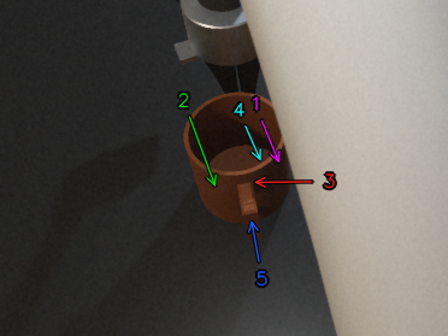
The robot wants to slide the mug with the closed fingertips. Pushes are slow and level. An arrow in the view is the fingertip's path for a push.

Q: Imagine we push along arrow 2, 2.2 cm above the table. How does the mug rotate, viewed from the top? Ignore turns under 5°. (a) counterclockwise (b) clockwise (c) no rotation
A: a

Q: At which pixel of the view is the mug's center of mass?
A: (241, 168)

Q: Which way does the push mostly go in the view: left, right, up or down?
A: down

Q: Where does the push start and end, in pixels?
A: From (189, 116) to (214, 185)
